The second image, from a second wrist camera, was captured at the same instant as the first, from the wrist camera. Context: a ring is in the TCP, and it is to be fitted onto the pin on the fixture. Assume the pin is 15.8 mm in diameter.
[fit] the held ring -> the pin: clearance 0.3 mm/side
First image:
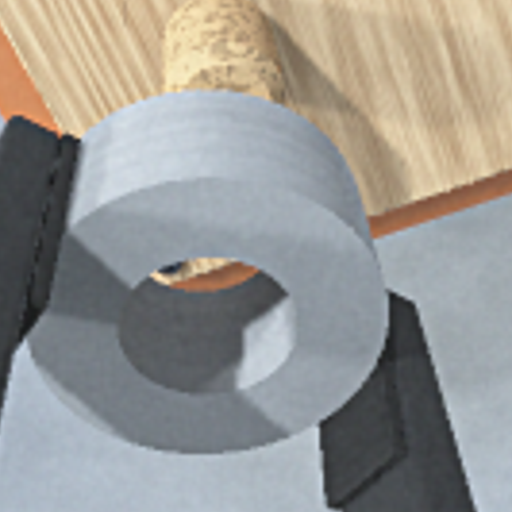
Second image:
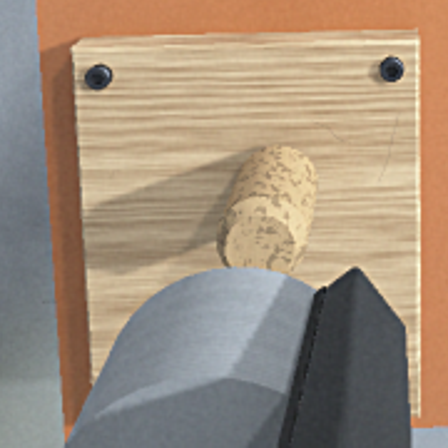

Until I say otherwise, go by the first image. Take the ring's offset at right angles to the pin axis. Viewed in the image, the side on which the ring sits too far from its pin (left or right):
Left
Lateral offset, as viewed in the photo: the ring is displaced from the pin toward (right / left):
Left
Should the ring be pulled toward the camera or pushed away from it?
pushed
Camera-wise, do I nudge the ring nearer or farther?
farther
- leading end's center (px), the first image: (202,229)
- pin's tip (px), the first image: (224,106)
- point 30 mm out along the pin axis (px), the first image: (238,248)
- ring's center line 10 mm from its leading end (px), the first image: (205,291)
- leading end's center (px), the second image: (238,385)
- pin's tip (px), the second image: (259,247)
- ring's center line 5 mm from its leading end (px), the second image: (228,424)
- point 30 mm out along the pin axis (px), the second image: (213,416)
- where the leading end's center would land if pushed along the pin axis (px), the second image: (276,231)
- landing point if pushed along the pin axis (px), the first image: (195,95)
